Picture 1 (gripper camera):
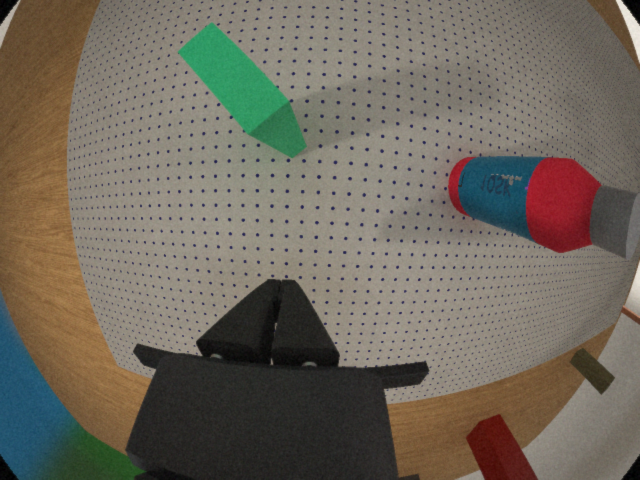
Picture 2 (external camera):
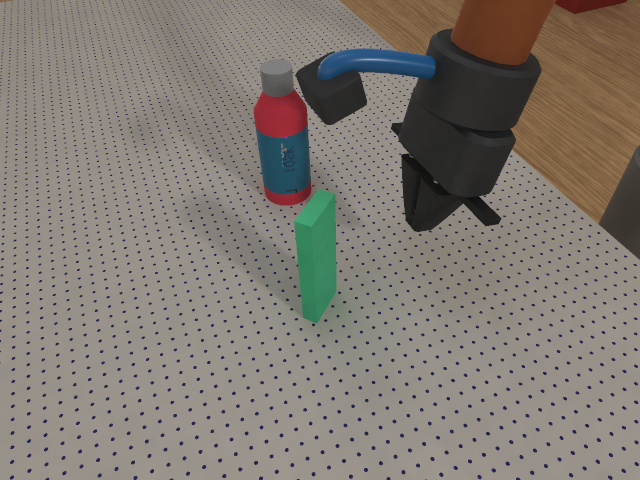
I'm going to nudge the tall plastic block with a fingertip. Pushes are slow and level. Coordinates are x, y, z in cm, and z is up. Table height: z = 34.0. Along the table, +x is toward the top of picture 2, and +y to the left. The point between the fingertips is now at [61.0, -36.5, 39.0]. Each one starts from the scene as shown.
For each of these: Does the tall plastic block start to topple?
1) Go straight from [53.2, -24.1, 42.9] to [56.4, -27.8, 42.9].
Yes.
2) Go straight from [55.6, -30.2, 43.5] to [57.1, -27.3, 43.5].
Yes.
